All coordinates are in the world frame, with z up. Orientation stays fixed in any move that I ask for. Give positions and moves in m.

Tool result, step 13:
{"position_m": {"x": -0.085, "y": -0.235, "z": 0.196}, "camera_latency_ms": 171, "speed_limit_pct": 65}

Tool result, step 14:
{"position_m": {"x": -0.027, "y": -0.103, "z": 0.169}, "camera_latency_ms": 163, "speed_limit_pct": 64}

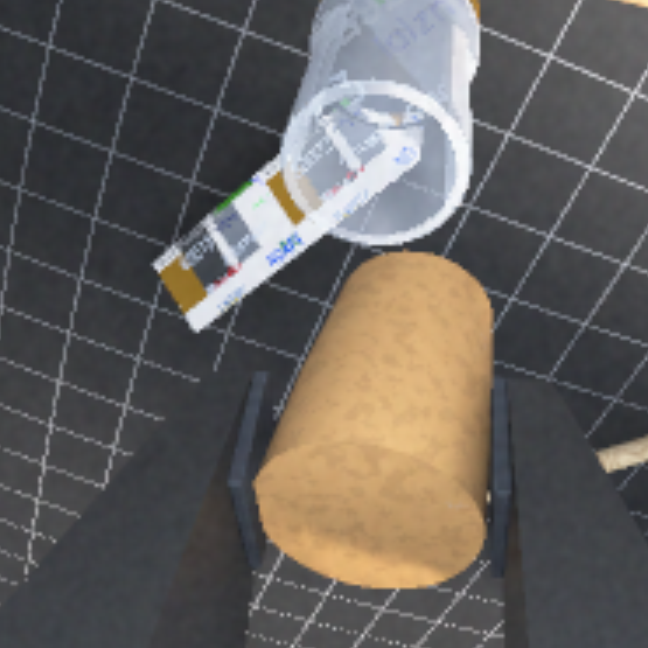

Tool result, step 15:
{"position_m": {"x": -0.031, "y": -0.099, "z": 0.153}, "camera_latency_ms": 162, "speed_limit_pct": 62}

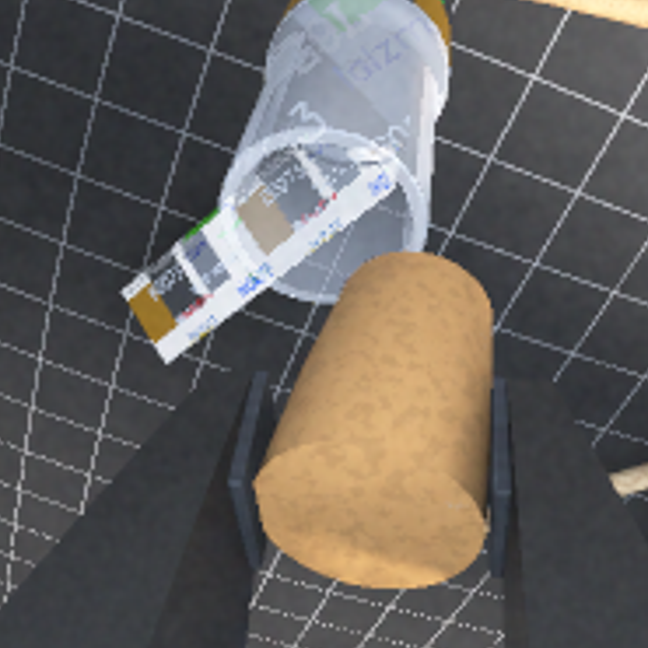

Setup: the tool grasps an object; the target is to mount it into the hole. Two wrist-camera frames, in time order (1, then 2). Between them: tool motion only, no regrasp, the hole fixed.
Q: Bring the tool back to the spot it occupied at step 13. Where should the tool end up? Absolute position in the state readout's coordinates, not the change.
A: {"x": -0.085, "y": -0.235, "z": 0.196}
